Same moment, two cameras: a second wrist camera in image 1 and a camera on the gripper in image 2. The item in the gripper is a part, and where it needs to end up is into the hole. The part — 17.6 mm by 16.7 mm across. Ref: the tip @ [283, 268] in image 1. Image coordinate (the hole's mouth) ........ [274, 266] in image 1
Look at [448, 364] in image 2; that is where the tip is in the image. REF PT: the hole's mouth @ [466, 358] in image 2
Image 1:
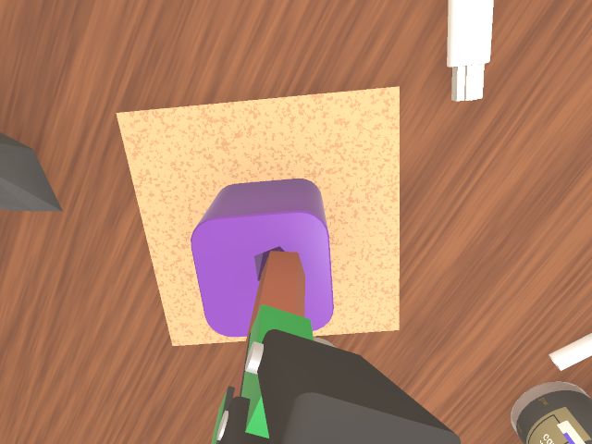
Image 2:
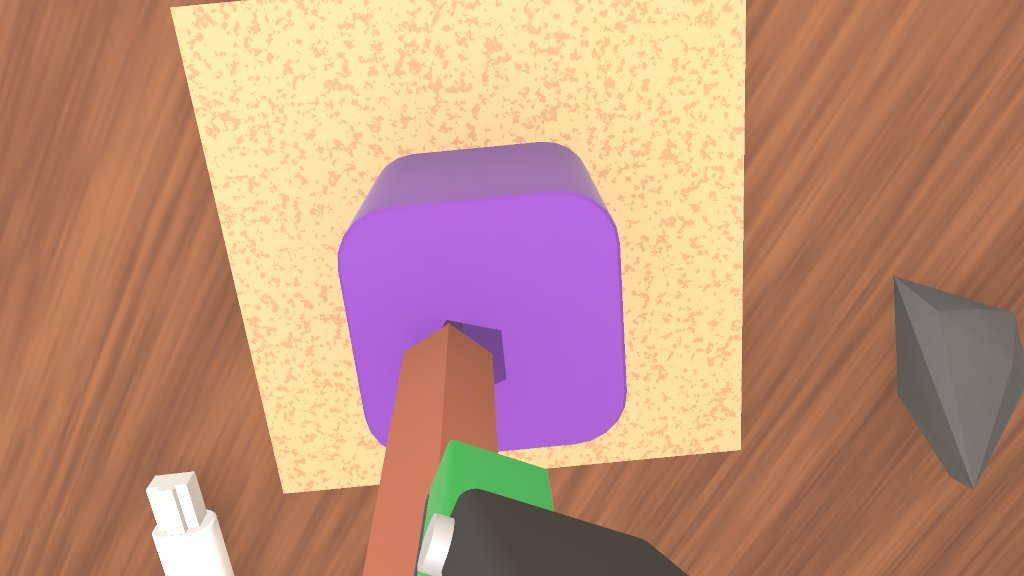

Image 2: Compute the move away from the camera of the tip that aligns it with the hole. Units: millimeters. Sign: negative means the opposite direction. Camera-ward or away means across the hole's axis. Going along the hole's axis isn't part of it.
-0.8

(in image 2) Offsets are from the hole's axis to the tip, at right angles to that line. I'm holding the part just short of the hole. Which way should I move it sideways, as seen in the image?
Right.

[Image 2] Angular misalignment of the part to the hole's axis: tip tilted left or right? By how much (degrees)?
1 degree left

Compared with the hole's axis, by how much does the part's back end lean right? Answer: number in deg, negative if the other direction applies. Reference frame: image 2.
1

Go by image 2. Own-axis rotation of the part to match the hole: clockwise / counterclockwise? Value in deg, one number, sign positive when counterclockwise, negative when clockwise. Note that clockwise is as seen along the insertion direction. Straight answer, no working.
26

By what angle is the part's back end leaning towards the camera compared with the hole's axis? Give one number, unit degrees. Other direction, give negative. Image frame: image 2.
0

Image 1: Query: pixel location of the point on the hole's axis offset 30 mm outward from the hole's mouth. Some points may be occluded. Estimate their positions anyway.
[269, 308]

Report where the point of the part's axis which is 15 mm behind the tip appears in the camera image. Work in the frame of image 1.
[281, 287]

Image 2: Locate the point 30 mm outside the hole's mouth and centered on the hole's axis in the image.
[461, 439]

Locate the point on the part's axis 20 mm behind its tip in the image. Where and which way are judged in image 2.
[444, 415]

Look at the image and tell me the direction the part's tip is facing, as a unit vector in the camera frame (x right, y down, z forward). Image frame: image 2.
[-0.06, -0.35, 0.94]

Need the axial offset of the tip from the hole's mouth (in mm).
1.7

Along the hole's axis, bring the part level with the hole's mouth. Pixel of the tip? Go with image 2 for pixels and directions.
[448, 360]

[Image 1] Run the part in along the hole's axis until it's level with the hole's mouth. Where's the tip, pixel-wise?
[283, 266]
